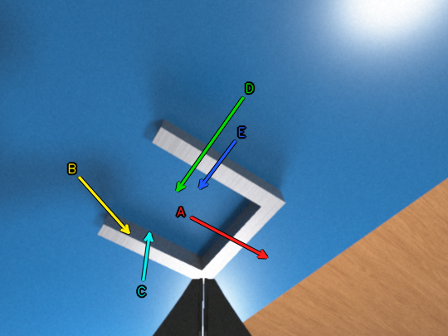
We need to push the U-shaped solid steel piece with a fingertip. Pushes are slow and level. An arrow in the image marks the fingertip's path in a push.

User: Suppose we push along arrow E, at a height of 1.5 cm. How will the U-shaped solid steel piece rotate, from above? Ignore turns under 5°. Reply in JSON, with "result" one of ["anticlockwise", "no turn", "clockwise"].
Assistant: {"result": "anticlockwise"}
